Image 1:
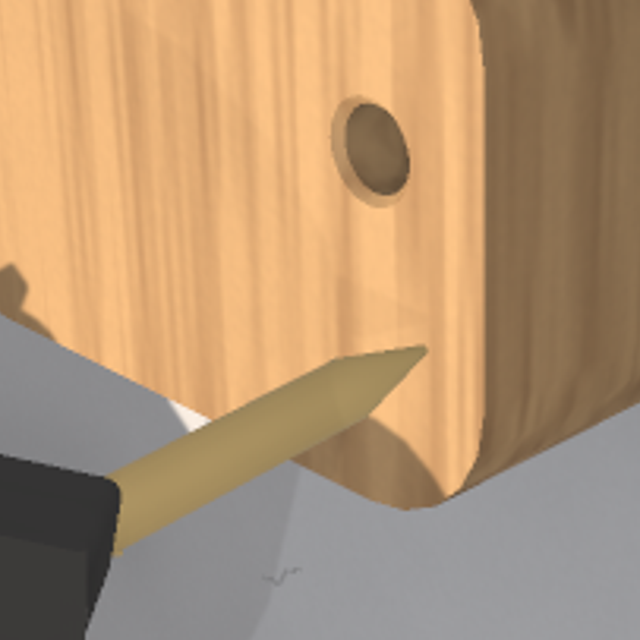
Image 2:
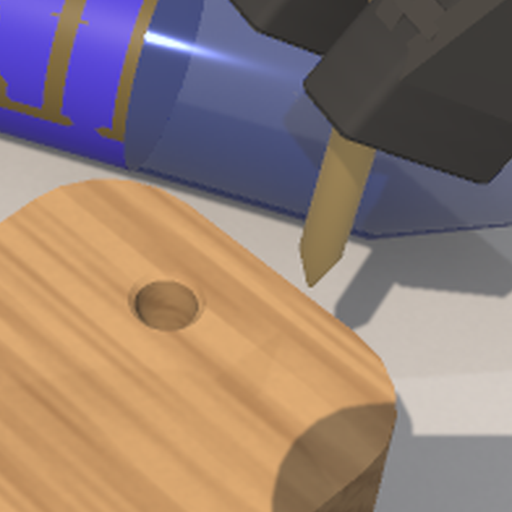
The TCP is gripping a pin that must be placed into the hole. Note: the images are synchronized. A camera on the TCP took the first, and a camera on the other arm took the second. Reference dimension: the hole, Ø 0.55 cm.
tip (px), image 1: [424, 349]
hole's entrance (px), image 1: [369, 152]
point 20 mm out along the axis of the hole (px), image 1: [71, 247]
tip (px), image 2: [310, 285]
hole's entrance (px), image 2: [166, 300]
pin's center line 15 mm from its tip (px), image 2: [341, 180]
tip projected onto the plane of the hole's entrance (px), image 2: [305, 310]
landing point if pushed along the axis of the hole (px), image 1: [468, 330]
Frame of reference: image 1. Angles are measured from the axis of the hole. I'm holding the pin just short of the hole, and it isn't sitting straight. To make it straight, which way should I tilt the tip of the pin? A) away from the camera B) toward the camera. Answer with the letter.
A
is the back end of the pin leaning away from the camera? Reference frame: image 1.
yes
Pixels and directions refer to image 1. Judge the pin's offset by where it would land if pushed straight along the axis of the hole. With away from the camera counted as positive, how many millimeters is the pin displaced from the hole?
-2.6 mm
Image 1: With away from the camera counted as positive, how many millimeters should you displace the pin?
2.6 mm
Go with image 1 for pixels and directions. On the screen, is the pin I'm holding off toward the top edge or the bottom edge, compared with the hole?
bottom
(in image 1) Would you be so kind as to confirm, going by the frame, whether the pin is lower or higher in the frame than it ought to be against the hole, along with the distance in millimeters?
Lower, 11.5 mm
